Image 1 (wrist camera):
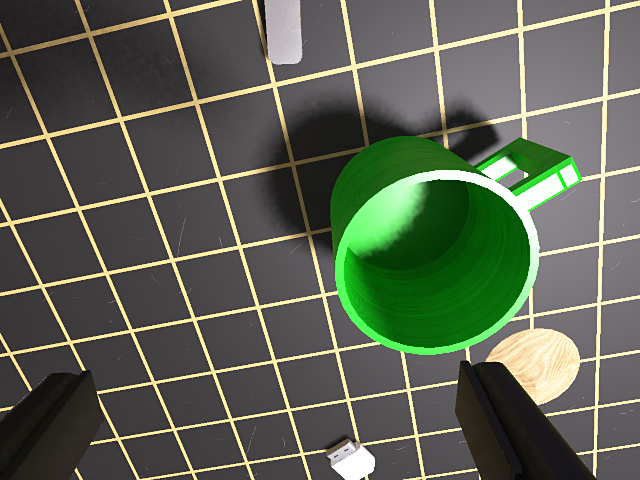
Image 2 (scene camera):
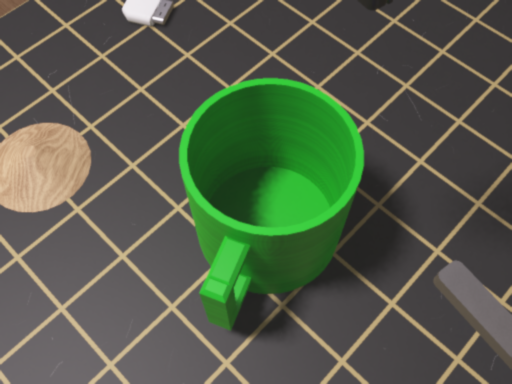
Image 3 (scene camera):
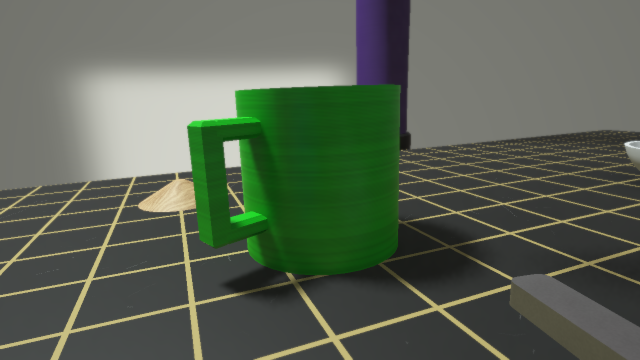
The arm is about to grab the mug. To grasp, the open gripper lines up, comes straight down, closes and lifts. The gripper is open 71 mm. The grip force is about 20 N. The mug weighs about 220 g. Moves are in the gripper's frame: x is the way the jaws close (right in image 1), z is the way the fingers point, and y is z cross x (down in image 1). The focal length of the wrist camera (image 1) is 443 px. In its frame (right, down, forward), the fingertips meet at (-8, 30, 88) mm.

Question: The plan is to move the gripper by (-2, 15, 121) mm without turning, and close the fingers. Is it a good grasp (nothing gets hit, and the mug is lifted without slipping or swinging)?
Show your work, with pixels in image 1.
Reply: Open fingertips: (220, 238) and (373, 234)
Their height above the table: 57 mm
Way in: clear.
The fingers overlap it by 27 mm from their tips.
Width at the pads: 4 mm
Once gripped, the pads press on it about 5° from head-on.
Weight: about 220 g
Center of mass: (422, 222), 44 mm horizontally from the middle of where it's gripped
The pads can hold that.
Answer: Yes.

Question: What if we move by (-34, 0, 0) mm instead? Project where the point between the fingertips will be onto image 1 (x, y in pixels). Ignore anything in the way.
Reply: (105, 394)

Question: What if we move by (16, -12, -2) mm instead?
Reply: (359, 342)

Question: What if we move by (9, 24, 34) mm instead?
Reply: (322, 376)

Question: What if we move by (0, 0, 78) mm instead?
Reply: (296, 241)

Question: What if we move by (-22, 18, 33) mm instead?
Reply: (212, 362)

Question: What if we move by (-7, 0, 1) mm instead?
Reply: (244, 386)

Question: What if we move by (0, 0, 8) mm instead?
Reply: (280, 364)
